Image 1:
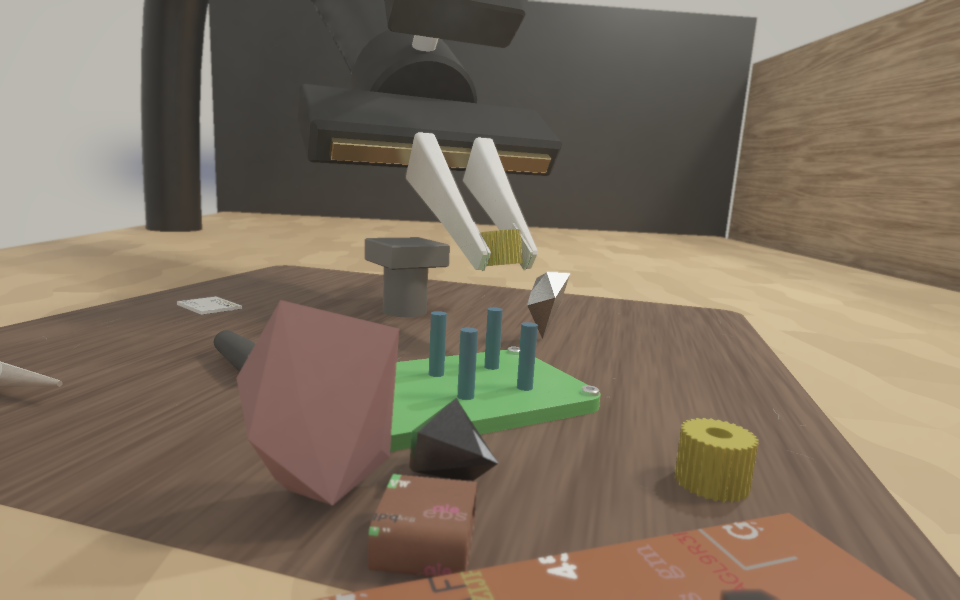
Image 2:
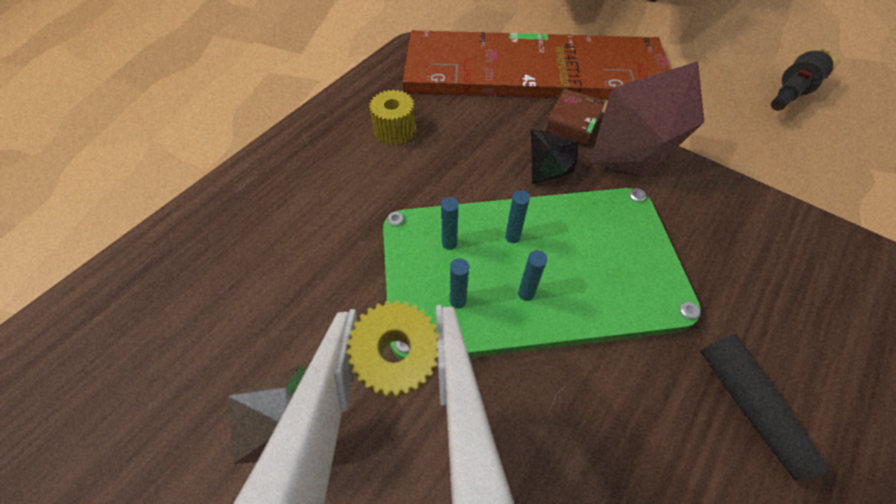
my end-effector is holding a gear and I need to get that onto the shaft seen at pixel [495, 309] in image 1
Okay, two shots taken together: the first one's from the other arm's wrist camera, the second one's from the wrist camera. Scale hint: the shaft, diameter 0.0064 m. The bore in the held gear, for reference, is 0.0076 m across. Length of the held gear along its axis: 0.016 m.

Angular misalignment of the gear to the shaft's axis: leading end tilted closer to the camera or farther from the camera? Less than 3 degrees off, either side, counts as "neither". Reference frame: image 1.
closer
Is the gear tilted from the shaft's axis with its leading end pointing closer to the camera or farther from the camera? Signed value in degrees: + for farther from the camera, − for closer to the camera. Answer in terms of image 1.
-9
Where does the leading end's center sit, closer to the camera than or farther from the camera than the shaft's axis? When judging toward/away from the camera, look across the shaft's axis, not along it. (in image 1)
farther
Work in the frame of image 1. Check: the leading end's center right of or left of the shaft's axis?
right
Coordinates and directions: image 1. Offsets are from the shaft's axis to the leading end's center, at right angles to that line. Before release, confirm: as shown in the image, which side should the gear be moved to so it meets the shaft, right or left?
Left
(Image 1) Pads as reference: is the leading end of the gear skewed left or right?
right
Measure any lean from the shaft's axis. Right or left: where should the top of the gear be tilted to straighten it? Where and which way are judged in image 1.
right
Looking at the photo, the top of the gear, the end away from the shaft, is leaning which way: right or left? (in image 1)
left
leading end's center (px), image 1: [501, 265]
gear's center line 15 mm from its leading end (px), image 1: [498, 234]
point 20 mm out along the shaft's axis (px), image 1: [498, 262]
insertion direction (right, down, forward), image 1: [-0.05, 0.98, 0.21]
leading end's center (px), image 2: [396, 355]
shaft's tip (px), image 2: [459, 266]
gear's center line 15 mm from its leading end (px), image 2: [394, 346]
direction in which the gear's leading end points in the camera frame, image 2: [-0.07, 0.36, 0.93]
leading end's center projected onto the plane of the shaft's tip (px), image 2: [401, 371]
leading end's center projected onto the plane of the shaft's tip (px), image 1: [499, 291]
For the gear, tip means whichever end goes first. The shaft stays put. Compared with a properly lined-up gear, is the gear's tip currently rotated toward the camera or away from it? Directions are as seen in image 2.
The tip is rotated 12° away from the camera.
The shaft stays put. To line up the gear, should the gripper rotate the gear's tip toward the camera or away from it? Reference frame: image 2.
Rotate the tip 12° toward the camera.
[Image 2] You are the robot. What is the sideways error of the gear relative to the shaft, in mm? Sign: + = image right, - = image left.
-20 mm
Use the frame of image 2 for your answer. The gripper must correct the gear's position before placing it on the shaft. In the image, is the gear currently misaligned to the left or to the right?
To the left
